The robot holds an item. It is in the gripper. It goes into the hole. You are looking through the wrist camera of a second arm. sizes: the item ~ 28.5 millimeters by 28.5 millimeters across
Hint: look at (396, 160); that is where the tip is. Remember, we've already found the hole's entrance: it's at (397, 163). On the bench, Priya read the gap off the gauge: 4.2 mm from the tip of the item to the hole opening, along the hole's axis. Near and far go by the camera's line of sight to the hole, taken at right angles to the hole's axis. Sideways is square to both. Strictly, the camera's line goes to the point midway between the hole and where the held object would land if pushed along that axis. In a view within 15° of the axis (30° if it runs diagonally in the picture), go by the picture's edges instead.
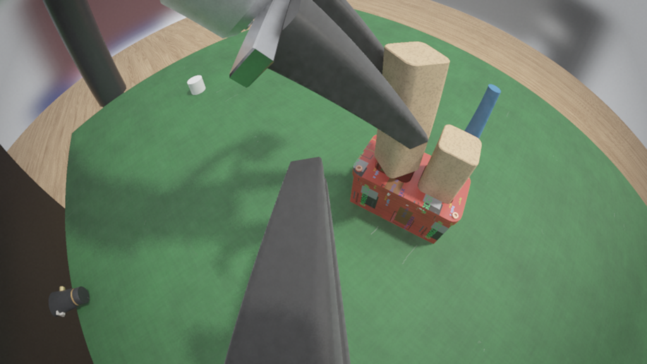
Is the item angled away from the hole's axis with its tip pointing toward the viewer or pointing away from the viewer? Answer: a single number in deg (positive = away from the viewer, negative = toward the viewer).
0
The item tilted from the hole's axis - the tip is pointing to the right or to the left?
Right
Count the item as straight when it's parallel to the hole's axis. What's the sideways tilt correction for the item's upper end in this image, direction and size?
Right, 4°
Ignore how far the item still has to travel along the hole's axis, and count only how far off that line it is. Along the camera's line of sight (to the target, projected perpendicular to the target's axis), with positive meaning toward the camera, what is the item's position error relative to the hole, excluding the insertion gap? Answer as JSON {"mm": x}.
{"mm": 1.8}
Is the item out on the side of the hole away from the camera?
No
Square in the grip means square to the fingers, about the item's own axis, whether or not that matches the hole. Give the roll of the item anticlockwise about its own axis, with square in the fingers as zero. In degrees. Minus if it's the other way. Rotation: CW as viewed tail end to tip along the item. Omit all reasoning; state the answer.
19
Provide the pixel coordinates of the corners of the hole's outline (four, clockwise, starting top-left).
(387, 143), (420, 159), (408, 185), (372, 168)
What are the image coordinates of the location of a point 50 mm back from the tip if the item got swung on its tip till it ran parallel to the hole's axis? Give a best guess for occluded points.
(412, 109)
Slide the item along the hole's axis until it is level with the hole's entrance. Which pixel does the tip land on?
(395, 164)
